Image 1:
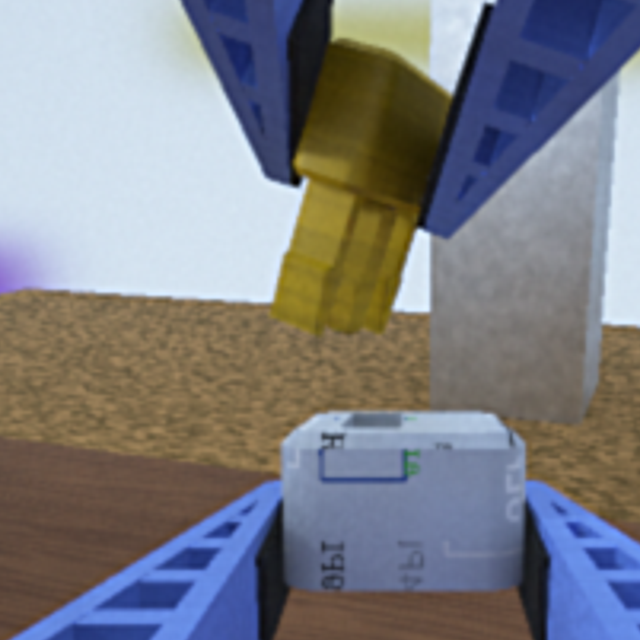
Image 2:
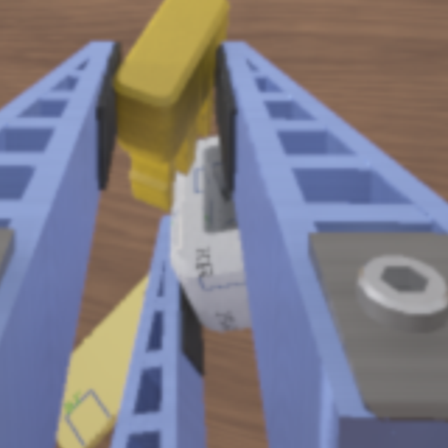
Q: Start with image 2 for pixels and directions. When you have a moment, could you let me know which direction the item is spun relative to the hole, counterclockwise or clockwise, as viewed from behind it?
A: Clockwise
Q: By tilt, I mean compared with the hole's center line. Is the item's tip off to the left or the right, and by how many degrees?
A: The left, 14°
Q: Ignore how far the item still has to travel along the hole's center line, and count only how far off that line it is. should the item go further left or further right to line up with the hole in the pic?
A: further right
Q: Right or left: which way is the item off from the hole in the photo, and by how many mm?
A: Left, 7.2 mm
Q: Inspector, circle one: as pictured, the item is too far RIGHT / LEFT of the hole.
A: Left
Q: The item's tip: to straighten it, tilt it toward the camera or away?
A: Toward, by 15°.
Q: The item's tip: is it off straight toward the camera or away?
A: Away, by 15°.
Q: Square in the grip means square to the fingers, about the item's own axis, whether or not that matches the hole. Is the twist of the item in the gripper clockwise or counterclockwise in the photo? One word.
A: clockwise
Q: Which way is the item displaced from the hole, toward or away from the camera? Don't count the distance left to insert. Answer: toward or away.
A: toward
